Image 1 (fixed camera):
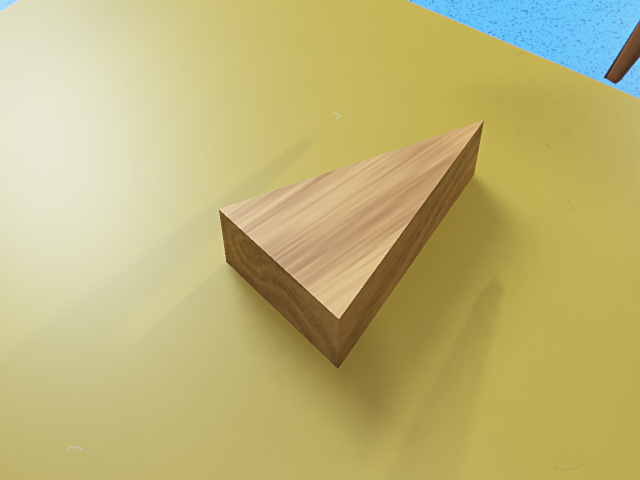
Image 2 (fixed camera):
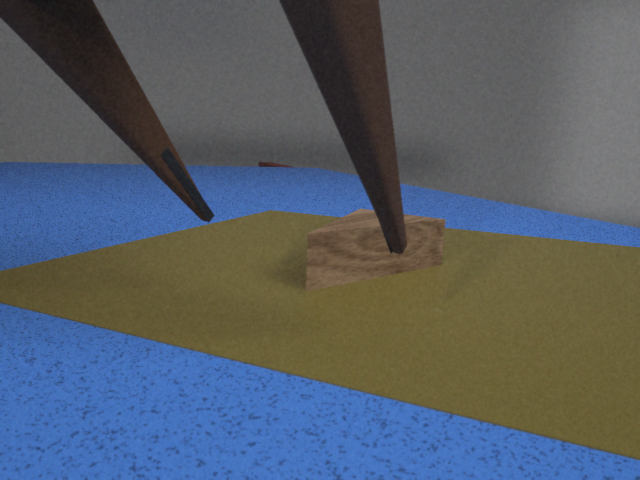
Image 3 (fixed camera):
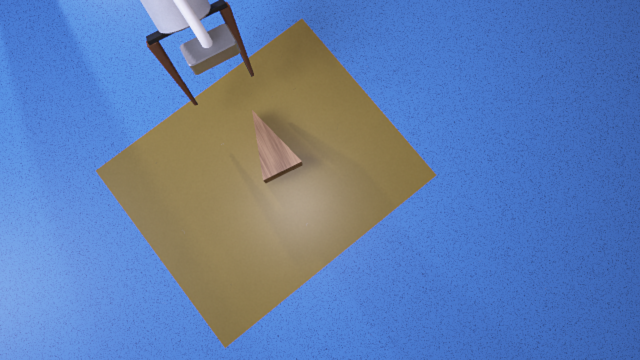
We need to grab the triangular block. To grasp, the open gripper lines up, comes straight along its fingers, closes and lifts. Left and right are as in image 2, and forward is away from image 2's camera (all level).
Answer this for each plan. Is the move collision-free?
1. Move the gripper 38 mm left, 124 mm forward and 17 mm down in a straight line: No.
